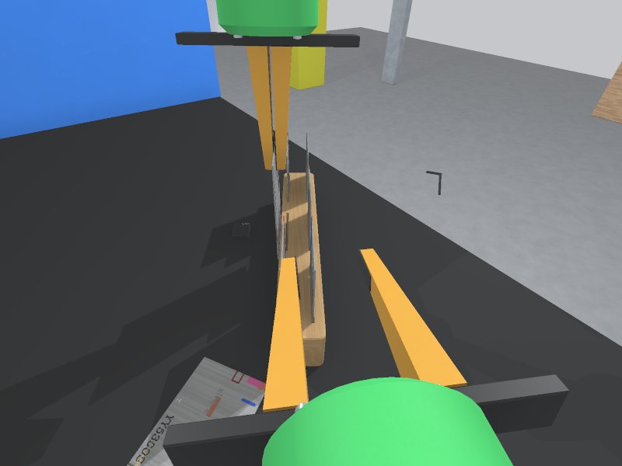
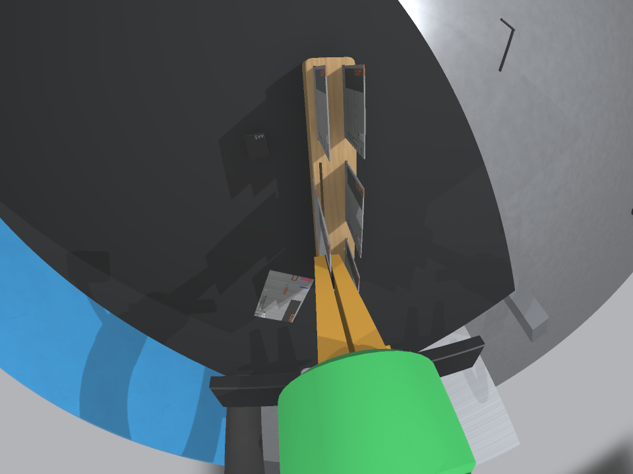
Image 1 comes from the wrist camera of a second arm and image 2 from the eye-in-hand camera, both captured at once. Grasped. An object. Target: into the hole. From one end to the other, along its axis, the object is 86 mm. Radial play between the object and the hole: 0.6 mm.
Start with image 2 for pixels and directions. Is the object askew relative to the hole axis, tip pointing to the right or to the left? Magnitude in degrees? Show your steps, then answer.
Tip at (315, 208)
50 mm back along its center line: (322, 244)
If it were straight, that would be at (322, 244)
The difference has a component of 0.0 px to the left
At about 1.49 px/mm, that's 0.0 / 1.49 = 0.0 mm
Its rear end leans asin(0.0 / 50) = 0° that way
Final answer: 0 deg

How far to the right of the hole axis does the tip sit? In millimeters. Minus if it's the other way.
-8.4

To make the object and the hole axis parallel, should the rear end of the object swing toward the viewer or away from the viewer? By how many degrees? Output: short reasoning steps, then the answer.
If it were straight, the object would be seen about 29° from end-on
It's seen about 29° from end-on
Its rear end leans 29 - 29 = 0°
Final answer: 0 deg

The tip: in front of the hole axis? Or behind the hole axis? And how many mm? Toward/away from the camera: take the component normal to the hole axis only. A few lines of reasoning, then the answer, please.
Image 2: tip at (315, 208), hole at (322, 194)
Image 1: tip at (279, 238), hole at (287, 230)
Let g be the gap along the axis, d the offset away from image 2's camera, and s the offset to the right in image 2
s ≈ -8.4 mm
In image 2 it looks 9.6 mm out along the axis: 0.45 g + 0.89 d + 0.04 s = 9.6
In image 1 it looks -6.5 mm out along the axis: 0.77 g - 0.63 d + 0.08 s = -6.5
Solving: g = 1.1 mm, d = 10.6 mm
Final answer: 10.6 mm behind
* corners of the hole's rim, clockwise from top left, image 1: (286, 212), (288, 212), (287, 250), (285, 250)
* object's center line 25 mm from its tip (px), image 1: (278, 215)
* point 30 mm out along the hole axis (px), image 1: (286, 203)
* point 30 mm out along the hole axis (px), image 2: (327, 213)
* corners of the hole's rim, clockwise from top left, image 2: (318, 163), (321, 162), (324, 223), (322, 223)
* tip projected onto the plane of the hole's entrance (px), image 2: (314, 208)
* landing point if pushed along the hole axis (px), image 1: (279, 238)
